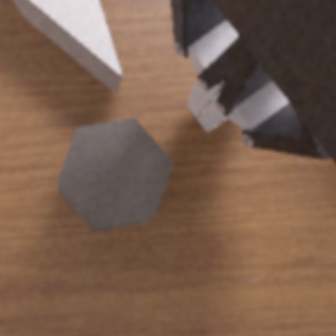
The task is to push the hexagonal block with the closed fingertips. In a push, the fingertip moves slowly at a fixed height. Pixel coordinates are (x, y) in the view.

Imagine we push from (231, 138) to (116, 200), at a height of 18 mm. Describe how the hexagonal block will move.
It slides, and turns clockwise by about 30° (seen from above).
